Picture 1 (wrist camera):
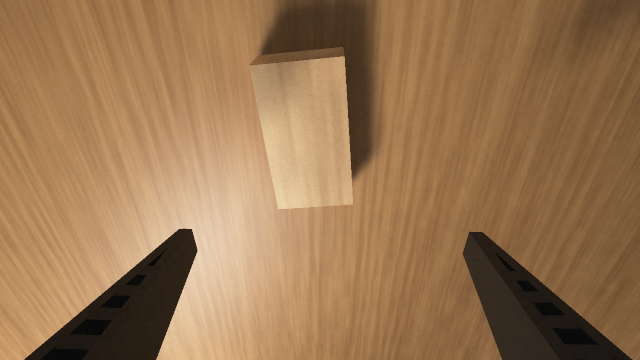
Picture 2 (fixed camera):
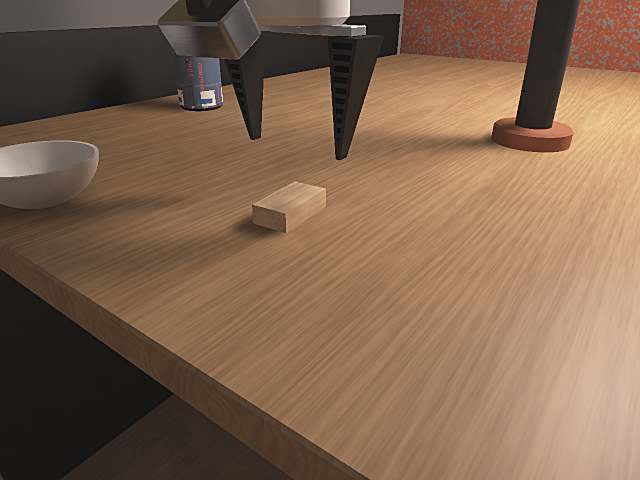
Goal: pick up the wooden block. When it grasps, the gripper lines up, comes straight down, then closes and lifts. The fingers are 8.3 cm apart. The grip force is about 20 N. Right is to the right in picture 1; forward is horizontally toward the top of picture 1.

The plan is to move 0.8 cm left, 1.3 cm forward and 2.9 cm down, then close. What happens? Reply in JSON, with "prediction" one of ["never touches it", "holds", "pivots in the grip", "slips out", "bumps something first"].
{"prediction": "never touches it"}

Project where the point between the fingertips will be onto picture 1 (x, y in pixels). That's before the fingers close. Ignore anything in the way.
(307, 158)

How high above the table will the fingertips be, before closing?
2.0 cm

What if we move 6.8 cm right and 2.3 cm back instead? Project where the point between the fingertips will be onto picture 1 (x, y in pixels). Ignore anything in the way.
(528, 296)

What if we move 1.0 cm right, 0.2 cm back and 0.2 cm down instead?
(360, 242)

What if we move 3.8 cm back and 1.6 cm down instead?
(327, 285)

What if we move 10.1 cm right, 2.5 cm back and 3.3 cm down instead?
(566, 237)
